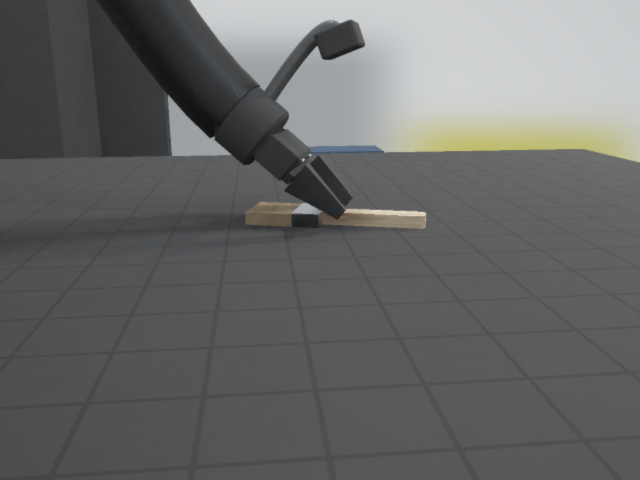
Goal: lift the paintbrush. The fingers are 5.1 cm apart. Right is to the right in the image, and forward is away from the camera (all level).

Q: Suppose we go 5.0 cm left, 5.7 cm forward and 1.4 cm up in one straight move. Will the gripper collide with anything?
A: No.
